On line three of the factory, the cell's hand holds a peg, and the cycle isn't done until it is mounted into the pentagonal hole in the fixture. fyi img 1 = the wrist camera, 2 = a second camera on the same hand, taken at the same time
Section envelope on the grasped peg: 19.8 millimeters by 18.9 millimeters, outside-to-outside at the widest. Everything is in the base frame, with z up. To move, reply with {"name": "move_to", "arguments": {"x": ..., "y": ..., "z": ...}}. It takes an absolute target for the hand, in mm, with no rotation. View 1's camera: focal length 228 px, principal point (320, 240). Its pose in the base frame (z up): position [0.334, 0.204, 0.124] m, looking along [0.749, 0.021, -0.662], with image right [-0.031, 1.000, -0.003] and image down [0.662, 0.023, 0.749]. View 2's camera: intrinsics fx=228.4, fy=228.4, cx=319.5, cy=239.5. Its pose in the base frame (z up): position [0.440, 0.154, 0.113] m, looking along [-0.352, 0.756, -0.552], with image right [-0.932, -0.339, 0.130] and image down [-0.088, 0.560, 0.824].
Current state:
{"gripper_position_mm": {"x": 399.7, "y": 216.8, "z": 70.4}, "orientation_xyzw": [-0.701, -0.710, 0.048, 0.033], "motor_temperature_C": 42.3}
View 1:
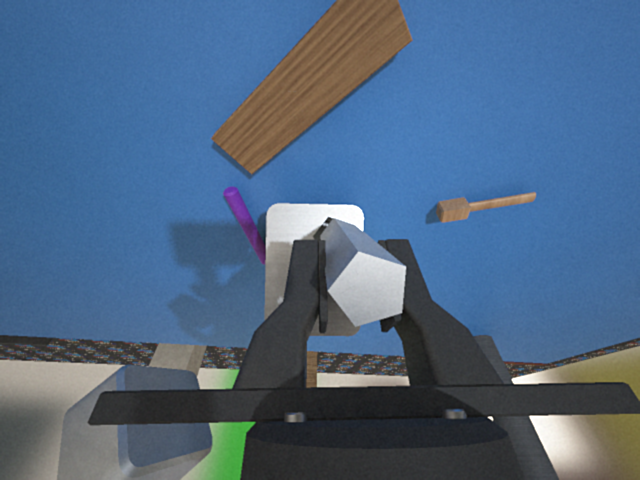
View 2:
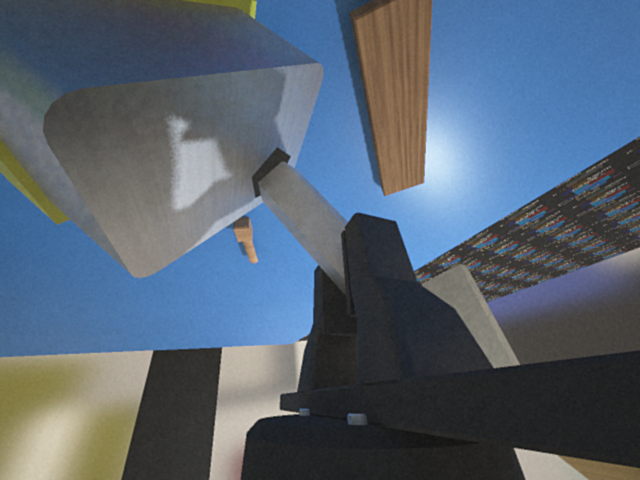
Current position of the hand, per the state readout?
{"x": 399.7, "y": 216.8, "z": 70.4}
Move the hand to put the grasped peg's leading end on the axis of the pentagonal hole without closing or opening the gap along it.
{"name": "move_to", "arguments": {"x": 400.2, "y": 214.4, "z": 71.0}}
